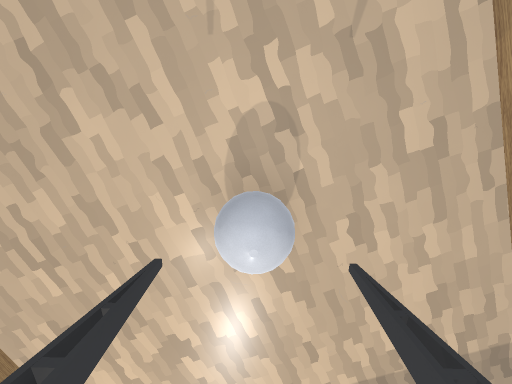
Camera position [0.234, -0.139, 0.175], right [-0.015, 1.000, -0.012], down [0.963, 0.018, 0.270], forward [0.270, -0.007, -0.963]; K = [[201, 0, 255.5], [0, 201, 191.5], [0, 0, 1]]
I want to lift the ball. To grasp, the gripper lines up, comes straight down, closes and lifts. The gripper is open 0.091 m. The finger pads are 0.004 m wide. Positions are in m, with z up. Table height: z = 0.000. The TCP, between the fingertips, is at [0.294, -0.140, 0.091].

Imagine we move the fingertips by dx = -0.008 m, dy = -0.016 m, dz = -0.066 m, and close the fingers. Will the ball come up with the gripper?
No.

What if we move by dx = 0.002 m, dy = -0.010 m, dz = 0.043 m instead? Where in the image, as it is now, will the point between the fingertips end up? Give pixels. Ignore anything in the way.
[218, 363]

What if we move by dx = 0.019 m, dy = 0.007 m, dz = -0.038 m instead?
[266, 253]

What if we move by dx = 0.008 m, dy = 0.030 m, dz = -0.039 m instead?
[299, 241]

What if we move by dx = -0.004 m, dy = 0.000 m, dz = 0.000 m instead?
[255, 258]

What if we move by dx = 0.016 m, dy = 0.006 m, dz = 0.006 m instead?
[268, 302]

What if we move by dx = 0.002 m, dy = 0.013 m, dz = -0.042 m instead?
[275, 229]

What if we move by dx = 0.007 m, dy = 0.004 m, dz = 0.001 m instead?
[263, 278]
